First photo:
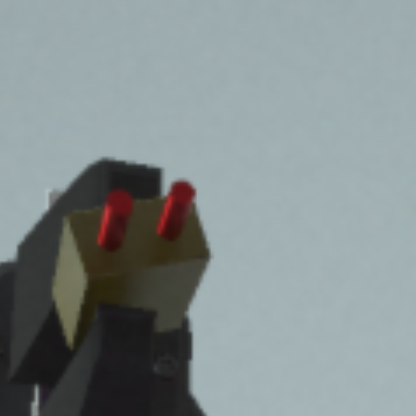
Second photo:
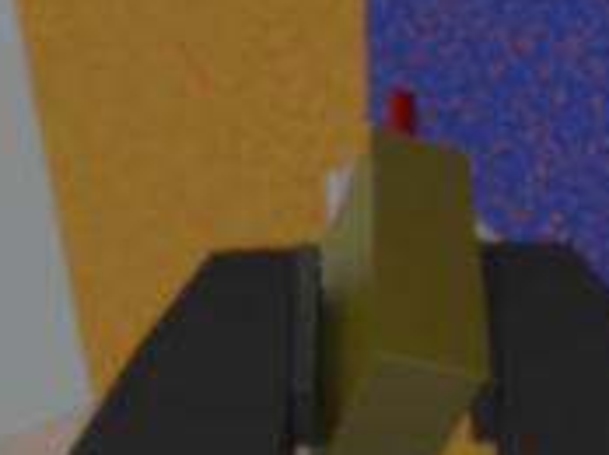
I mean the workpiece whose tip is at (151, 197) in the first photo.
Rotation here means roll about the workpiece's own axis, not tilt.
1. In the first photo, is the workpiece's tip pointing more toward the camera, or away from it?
toward

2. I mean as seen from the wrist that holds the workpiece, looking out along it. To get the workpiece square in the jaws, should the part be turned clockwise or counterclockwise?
counterclockwise

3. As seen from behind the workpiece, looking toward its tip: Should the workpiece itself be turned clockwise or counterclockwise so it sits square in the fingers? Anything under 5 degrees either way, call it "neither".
counterclockwise
